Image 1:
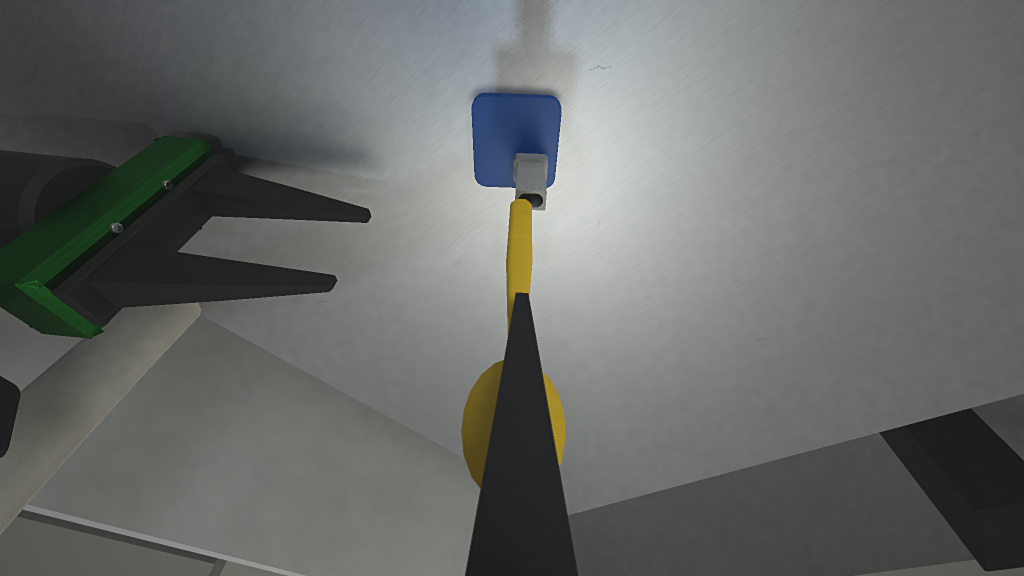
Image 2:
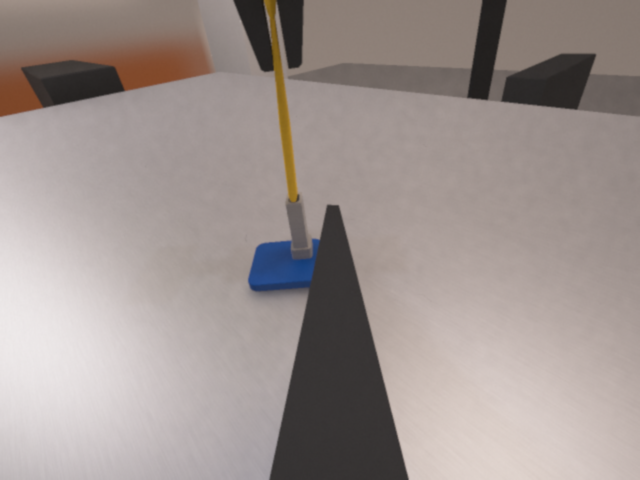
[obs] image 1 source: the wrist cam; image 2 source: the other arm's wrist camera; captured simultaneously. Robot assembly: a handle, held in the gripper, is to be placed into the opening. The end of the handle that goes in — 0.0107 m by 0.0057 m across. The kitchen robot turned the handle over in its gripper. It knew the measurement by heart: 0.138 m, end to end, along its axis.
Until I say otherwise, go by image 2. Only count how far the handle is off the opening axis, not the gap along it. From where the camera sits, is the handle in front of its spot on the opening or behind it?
in front
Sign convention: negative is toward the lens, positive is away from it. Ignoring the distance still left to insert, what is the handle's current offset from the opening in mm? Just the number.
-4.7
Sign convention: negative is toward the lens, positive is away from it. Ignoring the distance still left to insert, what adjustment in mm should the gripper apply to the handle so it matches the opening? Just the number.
4.7
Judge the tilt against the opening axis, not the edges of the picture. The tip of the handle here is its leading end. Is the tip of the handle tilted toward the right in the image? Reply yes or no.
no
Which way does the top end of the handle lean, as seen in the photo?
Right
